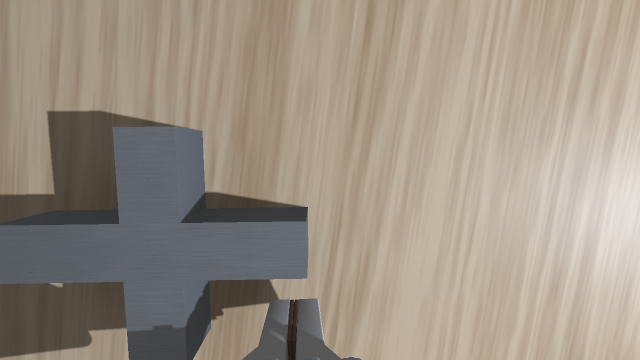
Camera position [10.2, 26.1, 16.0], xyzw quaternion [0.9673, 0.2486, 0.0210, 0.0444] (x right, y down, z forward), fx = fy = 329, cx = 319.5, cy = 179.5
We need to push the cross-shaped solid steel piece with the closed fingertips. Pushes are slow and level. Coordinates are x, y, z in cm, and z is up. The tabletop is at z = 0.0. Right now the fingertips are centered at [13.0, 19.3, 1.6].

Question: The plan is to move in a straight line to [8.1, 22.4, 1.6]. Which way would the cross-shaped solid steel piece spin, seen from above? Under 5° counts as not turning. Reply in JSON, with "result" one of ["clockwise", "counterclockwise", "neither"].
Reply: {"result": "counterclockwise"}

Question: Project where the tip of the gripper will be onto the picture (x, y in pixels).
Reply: [230, 198]

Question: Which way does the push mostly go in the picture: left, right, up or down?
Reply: up

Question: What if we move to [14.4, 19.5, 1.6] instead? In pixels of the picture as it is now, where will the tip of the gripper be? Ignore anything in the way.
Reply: [325, 319]
